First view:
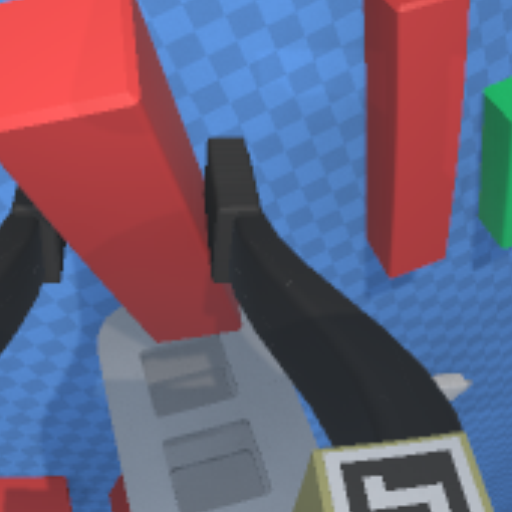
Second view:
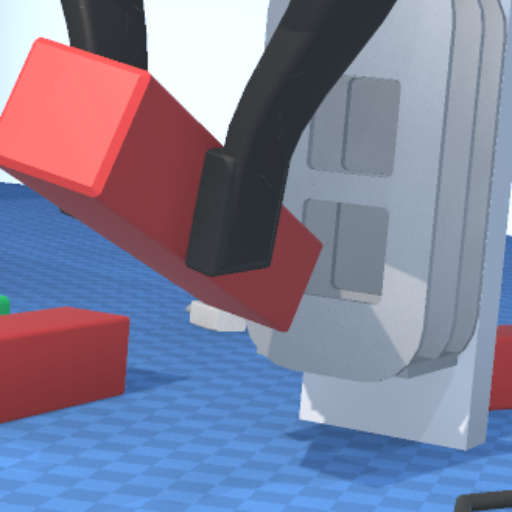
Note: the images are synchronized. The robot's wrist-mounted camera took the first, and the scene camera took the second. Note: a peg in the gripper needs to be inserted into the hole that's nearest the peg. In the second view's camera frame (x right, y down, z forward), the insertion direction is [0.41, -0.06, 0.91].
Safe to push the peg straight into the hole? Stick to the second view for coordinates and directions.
No. Tilt the peg's back end 16° down in the image and 13° away from the camera, pivoting on its leading end. Roll it 10° counterclockwise, as seen from its back end. Shift the peg 3 mm up in the image and 6 mm towards the camera. Then guide it straight in.

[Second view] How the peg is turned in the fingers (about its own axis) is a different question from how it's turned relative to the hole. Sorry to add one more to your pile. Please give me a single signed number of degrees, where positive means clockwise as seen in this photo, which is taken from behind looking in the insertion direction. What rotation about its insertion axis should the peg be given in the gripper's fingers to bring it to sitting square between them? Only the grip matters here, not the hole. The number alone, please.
4
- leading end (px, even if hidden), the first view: [194, 297]
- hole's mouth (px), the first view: [187, 373]
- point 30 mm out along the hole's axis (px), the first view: [174, 303]
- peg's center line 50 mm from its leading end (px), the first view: [144, 211]
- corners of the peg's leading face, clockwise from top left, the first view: [153, 268], [227, 255], [237, 326], [159, 339]
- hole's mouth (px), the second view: [341, 251]
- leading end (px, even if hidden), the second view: [263, 274]
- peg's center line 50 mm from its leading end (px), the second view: [179, 206]
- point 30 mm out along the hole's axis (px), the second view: [275, 257]
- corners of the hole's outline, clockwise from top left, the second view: [303, 197], [389, 208], [380, 305], [295, 292]
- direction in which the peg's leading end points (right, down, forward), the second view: [0.21, 0.24, 0.95]
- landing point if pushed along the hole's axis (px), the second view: [319, 268]
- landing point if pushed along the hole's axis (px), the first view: [203, 354]
